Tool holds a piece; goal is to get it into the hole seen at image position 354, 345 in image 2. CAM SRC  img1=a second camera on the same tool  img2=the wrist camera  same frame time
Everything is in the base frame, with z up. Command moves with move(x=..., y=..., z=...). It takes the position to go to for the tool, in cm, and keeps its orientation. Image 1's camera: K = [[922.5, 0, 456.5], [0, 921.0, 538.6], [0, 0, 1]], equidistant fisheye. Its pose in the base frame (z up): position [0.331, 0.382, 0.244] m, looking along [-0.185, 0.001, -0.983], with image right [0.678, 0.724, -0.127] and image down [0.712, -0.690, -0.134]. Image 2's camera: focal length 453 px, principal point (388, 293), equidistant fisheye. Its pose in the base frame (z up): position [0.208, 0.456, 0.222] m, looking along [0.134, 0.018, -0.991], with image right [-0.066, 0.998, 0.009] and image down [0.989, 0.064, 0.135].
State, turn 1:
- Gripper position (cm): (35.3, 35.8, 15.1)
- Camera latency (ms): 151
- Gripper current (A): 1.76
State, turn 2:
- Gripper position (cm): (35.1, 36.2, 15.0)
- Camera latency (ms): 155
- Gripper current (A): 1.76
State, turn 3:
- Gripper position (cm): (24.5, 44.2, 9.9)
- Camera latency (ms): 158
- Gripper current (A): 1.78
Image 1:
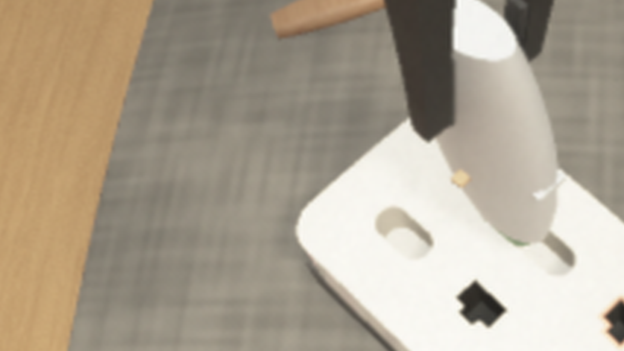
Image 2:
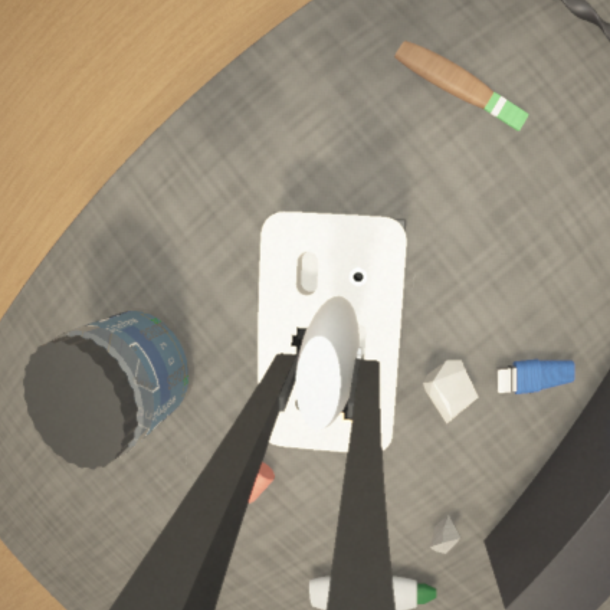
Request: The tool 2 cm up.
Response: move(x=24.5, y=44.2, z=11.9)
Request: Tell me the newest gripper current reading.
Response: 1.78 A
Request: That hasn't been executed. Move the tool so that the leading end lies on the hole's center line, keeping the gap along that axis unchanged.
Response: move(x=25.2, y=44.6, z=9.9)
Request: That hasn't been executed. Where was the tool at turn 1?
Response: (35.3, 35.8, 15.1)
